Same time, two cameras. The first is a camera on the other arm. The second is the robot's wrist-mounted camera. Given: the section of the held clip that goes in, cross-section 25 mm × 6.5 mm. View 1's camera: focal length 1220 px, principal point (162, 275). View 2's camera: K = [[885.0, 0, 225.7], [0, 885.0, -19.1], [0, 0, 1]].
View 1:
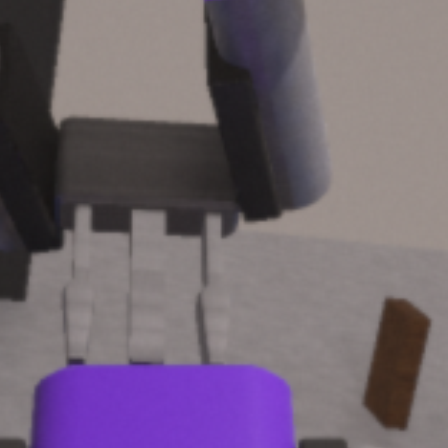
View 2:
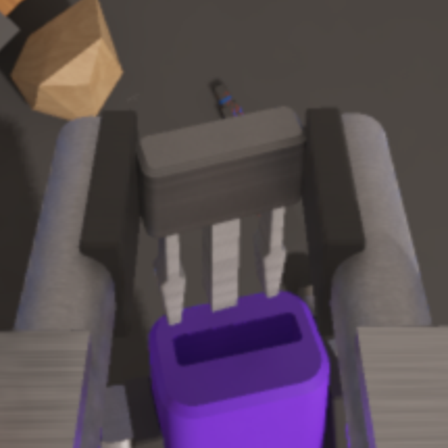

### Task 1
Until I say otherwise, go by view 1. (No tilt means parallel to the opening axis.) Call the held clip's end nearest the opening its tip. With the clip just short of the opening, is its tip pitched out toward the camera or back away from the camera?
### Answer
Back away from the camera
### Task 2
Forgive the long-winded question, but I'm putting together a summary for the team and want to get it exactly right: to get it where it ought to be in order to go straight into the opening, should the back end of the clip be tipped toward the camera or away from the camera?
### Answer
Away
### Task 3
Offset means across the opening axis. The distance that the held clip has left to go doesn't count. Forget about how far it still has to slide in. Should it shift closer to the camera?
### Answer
Yes
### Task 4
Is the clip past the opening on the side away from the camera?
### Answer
Yes
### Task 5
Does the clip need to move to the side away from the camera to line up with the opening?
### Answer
No
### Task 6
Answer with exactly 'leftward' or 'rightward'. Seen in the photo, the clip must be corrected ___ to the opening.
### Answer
rightward
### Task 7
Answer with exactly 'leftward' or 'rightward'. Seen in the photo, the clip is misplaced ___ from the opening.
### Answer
leftward
